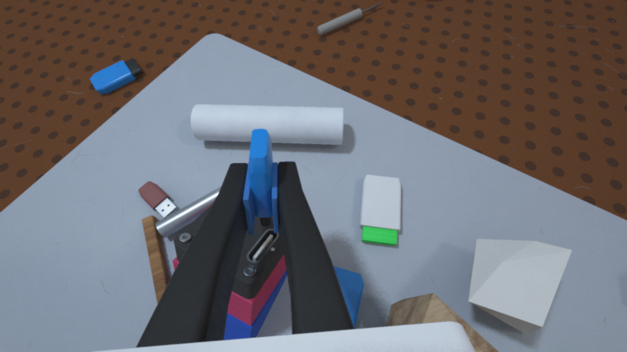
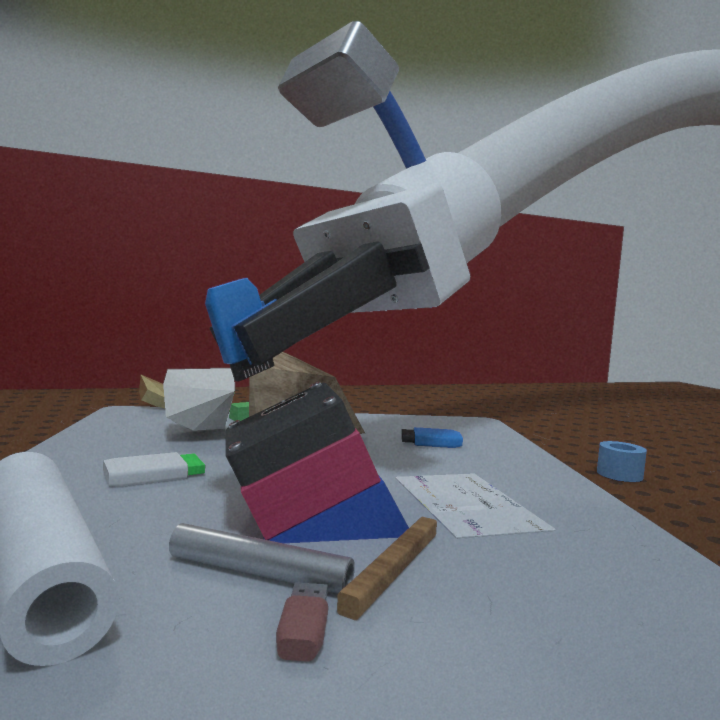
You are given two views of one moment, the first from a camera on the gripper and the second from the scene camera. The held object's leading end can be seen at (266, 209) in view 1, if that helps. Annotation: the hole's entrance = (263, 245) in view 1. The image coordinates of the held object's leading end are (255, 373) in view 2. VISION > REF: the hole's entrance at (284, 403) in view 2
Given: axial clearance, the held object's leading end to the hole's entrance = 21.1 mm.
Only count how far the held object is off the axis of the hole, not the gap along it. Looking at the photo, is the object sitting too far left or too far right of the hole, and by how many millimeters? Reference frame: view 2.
Too far left, 6.5 mm
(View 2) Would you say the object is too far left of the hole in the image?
Yes
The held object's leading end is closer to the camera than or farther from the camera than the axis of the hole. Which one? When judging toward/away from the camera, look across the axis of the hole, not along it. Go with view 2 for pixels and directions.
closer
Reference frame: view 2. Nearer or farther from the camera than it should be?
nearer
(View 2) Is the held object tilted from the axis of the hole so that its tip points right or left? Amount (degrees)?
8° left
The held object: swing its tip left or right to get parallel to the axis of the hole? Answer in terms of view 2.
right
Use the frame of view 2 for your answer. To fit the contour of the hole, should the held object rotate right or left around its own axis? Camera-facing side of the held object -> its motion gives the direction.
left
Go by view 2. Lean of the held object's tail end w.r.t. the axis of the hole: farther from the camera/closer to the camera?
closer
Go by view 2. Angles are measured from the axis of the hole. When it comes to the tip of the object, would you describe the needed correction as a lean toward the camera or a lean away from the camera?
Toward
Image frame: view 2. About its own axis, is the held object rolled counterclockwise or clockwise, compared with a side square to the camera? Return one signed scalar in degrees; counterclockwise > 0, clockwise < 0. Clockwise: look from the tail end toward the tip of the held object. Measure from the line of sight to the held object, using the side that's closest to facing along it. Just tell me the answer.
30
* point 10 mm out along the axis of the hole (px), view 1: (264, 233)
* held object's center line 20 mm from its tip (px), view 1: (263, 183)
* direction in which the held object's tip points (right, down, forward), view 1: [-0.04, 0.71, 0.71]
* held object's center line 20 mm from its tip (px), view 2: (243, 334)
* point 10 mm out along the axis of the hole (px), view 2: (276, 386)
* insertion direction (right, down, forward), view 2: [0.39, 0.90, 0.21]
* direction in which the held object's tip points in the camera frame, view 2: [0.24, 0.94, 0.25]
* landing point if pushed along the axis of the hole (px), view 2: (273, 410)
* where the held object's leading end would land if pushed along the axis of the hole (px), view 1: (264, 234)
